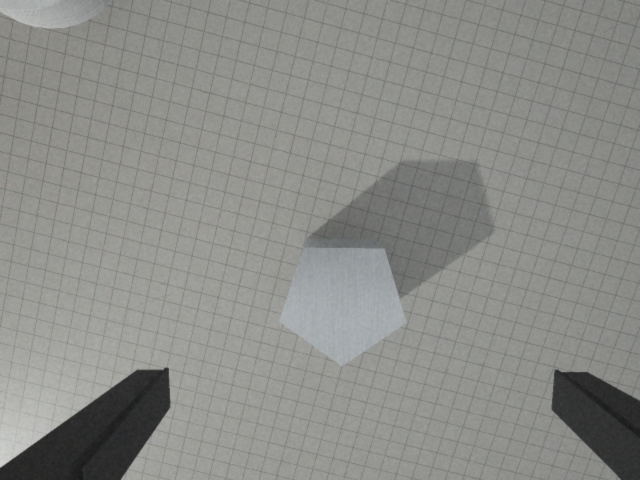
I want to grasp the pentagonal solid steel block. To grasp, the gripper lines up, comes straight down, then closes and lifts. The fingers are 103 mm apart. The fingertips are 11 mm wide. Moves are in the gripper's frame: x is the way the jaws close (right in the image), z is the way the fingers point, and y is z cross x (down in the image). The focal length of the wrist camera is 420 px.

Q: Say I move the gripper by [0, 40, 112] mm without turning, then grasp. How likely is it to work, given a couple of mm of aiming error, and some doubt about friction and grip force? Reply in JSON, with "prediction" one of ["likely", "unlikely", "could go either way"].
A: {"prediction": "unlikely"}

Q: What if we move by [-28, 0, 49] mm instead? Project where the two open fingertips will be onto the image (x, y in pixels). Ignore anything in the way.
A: [144, 326] and [410, 327]

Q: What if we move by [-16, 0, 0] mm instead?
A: [111, 386] and [492, 389]

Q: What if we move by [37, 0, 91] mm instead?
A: [314, 297] and [527, 298]

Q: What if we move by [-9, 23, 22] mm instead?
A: [169, 420] and [483, 422]
